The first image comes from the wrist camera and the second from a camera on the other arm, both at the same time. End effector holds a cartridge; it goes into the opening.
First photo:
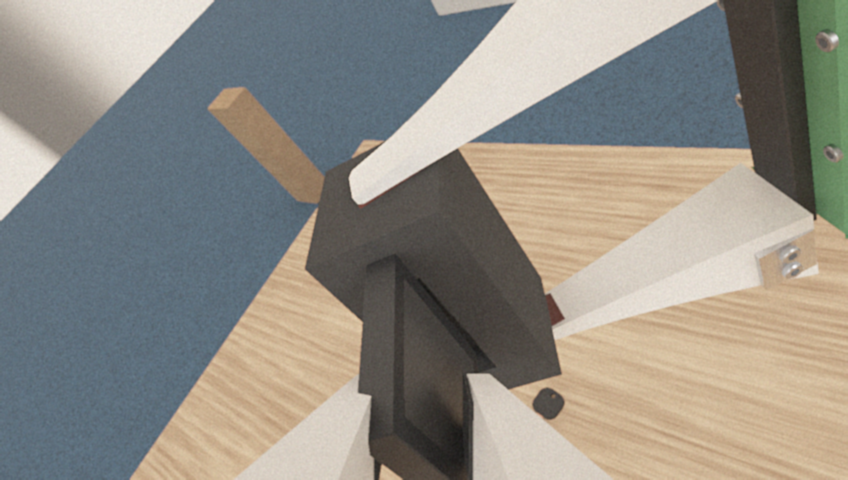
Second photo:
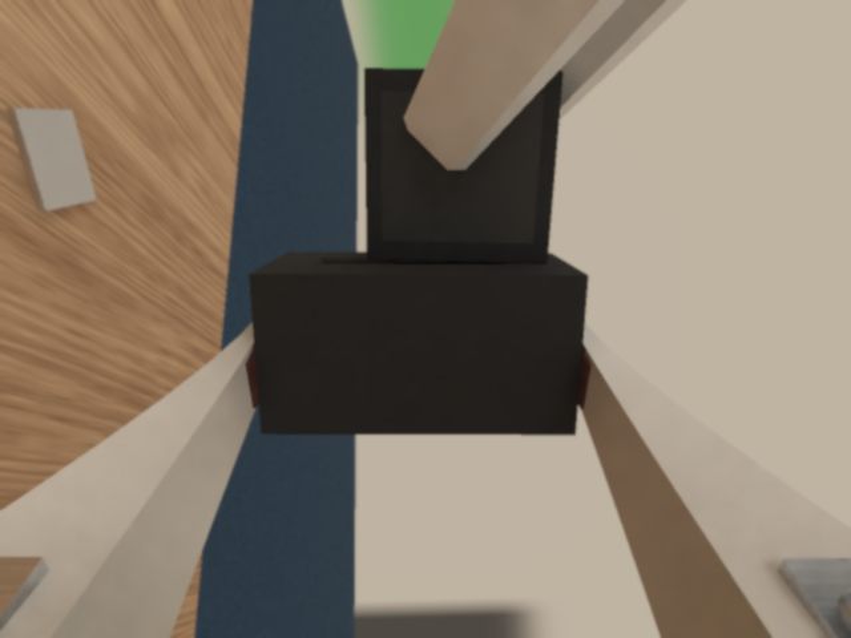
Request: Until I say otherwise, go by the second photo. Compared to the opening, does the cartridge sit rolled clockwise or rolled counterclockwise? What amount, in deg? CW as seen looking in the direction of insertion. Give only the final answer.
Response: Clockwise, 2°

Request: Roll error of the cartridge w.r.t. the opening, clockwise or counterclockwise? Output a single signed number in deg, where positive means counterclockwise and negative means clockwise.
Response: -2

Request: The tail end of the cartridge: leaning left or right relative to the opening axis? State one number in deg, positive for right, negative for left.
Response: 1

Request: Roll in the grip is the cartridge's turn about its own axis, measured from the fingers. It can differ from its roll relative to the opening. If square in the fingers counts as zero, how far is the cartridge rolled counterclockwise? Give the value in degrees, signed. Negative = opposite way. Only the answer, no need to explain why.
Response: 28

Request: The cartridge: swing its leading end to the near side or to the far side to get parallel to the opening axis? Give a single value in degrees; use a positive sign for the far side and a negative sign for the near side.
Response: -2

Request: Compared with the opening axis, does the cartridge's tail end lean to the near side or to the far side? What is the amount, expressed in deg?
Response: Near side, 2°
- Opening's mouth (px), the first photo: (448, 334)
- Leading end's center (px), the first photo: (426, 312)
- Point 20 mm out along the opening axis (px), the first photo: (450, 401)
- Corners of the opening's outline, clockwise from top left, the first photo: (389, 292), (418, 281), (497, 369), (471, 377)
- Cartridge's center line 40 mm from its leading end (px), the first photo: (433, 465)
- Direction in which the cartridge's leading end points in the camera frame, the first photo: [-0.03, -0.67, 0.74]
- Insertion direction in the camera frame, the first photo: [0.00, -0.70, 0.72]
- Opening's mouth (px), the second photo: (409, 261)
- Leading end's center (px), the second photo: (456, 259)
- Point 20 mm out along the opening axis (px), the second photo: (409, 180)
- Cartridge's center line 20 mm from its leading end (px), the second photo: (459, 178)
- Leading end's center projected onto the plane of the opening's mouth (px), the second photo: (456, 261)
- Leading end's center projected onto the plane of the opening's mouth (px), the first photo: (426, 310)
